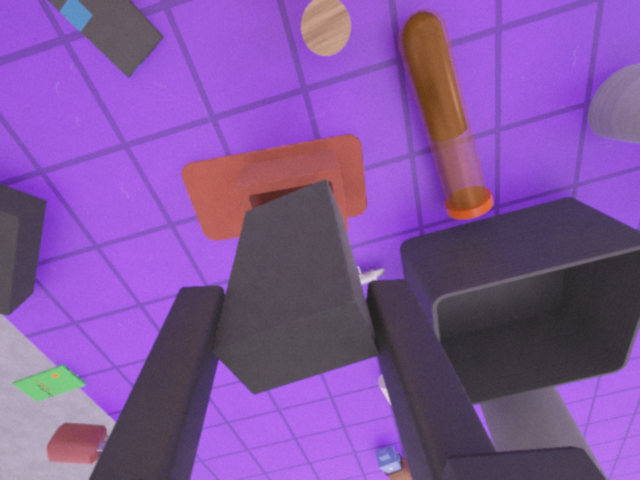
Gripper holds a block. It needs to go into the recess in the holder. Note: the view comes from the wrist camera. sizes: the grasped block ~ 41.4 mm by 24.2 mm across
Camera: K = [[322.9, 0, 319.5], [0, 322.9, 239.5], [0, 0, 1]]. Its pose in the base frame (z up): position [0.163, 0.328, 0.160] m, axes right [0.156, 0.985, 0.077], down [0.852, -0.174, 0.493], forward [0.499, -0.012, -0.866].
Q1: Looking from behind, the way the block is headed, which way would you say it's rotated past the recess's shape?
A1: Counterclockwise.
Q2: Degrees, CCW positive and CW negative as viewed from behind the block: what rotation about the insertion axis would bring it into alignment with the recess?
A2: -13°
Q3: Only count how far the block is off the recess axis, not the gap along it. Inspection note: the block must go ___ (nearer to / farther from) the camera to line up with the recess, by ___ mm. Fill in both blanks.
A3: Farther from, 2.9 mm
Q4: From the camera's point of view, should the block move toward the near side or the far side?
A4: Toward the far side.
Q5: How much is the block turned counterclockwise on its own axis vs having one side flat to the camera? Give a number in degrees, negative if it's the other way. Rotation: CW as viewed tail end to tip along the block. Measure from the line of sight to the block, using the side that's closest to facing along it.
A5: 23
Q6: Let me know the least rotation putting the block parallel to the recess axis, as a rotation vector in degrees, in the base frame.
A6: [-1, -4, 0]
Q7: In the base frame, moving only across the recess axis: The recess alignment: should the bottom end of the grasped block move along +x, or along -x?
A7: +x
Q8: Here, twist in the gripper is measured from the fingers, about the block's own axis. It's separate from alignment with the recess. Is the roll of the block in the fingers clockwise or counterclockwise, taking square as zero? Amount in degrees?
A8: counterclockwise, 23°
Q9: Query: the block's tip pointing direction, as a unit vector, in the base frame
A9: [-0.06, 0.01, -1.00]
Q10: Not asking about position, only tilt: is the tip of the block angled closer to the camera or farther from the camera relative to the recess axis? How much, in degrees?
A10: closer, 4°
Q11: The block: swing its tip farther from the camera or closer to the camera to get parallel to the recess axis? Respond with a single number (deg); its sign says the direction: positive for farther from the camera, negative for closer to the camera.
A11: 4
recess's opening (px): [294, 210]
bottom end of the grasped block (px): [295, 216]
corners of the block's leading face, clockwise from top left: [244, 211], [326, 178], [344, 220], [268, 249]
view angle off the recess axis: 24°
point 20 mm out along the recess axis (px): [295, 228]
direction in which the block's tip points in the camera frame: [-0.08, -0.55, 0.83]
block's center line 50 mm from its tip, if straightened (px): [296, 278]
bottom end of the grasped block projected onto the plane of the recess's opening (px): [295, 205]
